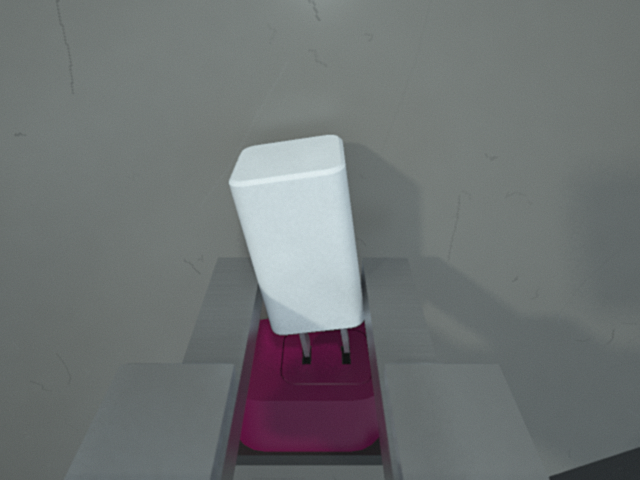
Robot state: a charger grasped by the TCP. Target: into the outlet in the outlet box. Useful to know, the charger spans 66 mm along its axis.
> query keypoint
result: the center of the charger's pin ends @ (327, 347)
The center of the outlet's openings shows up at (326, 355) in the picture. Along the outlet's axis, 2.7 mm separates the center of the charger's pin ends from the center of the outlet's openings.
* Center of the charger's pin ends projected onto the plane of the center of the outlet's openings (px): (327, 353)
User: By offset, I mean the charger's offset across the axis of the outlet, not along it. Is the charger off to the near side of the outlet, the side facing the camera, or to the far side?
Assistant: far
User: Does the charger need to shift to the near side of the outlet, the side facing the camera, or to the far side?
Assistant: near
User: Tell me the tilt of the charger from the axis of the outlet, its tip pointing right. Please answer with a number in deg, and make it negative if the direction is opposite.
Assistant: +9
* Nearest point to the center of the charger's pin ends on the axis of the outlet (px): (326, 349)
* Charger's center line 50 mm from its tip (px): (299, 215)
